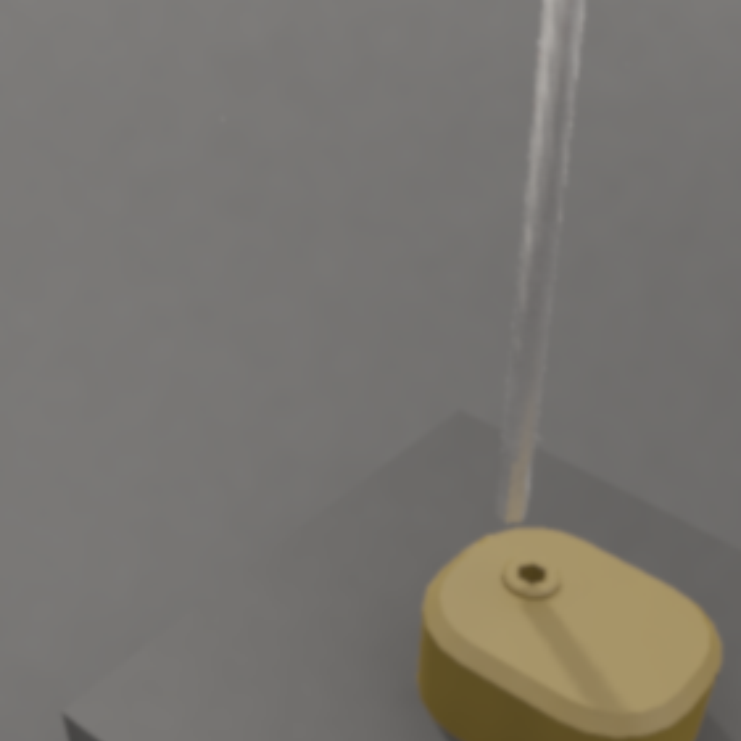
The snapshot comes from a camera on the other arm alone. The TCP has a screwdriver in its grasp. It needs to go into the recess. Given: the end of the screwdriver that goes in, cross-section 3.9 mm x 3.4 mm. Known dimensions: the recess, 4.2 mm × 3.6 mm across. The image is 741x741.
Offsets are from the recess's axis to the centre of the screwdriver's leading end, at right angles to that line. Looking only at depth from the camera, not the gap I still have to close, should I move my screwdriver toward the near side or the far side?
Toward the near side.
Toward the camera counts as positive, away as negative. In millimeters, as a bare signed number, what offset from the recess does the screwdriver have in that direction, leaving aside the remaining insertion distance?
-1.6
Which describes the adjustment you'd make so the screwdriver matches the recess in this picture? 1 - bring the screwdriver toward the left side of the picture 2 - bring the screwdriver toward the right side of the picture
2
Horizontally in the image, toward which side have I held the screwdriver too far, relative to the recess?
The left.
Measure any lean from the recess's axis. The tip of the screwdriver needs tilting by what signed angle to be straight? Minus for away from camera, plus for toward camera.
+2.5°
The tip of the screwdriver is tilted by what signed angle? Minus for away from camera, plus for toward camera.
-2.5°
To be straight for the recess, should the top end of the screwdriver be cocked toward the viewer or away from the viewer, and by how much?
Away from the viewer, 2.5°
